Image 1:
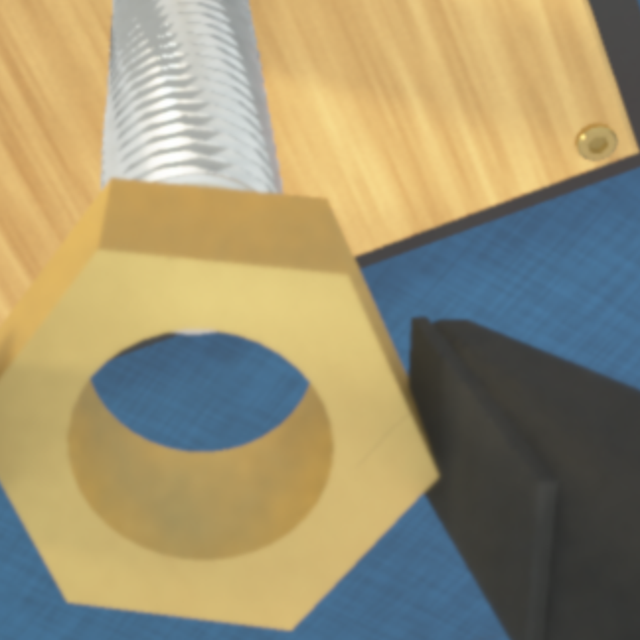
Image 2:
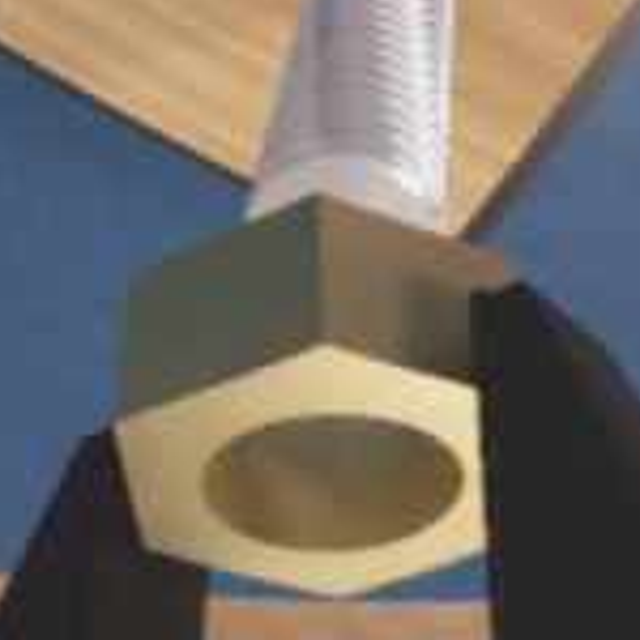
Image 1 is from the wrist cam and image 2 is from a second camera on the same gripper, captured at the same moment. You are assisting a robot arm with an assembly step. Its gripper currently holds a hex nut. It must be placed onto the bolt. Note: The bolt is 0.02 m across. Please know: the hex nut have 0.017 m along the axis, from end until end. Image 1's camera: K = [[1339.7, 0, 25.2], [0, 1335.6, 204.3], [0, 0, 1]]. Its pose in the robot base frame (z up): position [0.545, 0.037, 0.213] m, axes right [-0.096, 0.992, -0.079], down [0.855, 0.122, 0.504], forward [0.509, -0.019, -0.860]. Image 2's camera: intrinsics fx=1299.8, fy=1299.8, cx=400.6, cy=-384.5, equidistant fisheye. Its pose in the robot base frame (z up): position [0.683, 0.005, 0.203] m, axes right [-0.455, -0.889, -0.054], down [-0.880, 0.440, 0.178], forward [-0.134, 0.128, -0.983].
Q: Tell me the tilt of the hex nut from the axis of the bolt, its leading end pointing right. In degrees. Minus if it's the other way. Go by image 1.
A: 1.4
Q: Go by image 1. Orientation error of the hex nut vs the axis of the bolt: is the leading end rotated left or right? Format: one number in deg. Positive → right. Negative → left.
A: 1.4
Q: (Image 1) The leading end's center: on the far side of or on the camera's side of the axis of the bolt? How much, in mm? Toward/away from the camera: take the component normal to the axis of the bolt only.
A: 0.0 mm
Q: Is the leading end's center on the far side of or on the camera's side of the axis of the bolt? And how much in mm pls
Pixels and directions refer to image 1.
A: 0.0 mm
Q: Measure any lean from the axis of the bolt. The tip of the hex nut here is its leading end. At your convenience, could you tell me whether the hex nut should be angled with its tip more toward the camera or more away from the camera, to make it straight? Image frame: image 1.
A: Toward
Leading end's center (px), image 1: (198, 352)
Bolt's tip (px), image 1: (193, 260)
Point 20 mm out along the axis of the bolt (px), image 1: (200, 383)
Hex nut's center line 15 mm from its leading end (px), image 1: (198, 435)
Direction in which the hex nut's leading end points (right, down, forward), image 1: [0.12, -0.35, 0.93]
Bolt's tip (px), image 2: (341, 233)
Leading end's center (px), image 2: (325, 336)
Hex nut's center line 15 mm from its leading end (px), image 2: (332, 469)
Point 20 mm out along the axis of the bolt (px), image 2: (320, 369)
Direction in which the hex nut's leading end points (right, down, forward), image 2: [-0.08, -0.30, 0.95]
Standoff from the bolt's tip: 15.5 mm
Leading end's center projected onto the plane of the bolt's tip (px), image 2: (342, 234)
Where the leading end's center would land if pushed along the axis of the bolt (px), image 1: (193, 259)
